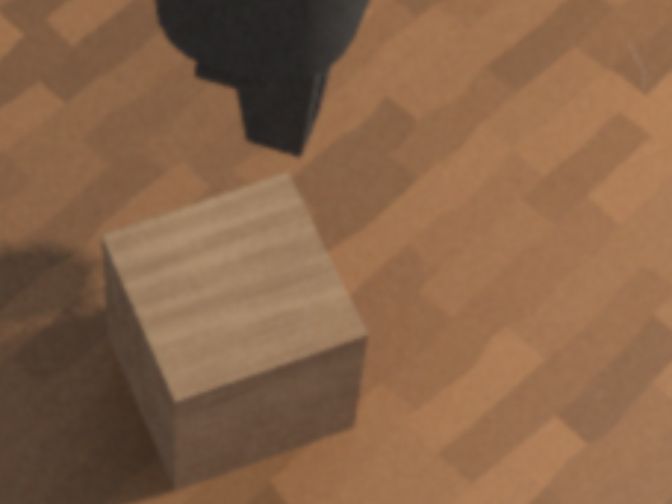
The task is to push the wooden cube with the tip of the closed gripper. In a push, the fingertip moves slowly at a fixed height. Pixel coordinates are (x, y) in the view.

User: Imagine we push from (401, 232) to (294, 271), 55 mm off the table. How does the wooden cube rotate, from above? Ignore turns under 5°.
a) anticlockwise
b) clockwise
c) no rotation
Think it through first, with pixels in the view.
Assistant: In the view, it goes mostly left.
The center of mass is at (231, 333). Projected to the push's height, it's at (232, 293).
The push's line passes through the center of mass.
Pushing left, through the center of mass, slides it with almost no turn.
Answer: c
